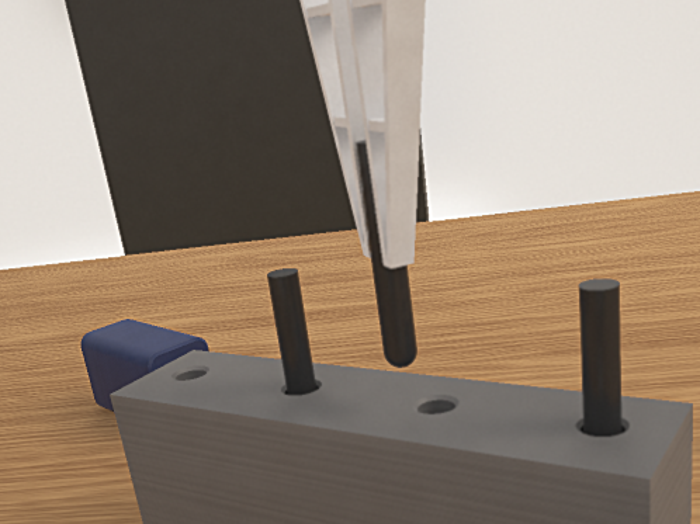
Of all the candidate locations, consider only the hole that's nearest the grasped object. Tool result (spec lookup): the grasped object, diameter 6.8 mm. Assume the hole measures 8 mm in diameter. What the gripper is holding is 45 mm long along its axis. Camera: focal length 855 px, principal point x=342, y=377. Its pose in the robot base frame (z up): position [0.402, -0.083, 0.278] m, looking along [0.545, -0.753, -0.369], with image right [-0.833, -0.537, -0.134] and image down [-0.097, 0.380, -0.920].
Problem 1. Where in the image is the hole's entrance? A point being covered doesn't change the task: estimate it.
x=435, y=404

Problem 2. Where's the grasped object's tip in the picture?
x=402, y=366

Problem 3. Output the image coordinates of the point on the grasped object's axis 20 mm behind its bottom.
x=390, y=270

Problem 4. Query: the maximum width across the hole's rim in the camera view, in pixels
38 px

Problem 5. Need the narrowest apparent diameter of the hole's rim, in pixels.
16 px

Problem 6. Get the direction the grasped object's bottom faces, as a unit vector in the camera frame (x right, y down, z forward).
[0.14, 0.93, 0.35]

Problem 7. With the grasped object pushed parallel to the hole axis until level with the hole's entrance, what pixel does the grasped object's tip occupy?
x=407, y=408

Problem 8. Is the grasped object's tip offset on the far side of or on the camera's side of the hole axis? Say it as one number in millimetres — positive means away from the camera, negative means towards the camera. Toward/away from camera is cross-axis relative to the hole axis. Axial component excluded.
-0.7

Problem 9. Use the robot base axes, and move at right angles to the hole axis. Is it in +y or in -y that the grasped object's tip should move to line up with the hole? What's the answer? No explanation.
-y

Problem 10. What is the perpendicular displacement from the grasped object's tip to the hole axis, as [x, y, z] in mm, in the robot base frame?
[-4.8, -3.6, 0.0]

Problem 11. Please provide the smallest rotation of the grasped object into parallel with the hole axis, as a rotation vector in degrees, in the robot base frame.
[-1, -1, 0]

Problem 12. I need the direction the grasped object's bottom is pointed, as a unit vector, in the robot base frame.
[-0.02, 0.02, -1.00]

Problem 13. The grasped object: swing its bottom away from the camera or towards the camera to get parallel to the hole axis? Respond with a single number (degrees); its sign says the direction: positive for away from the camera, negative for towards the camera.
1
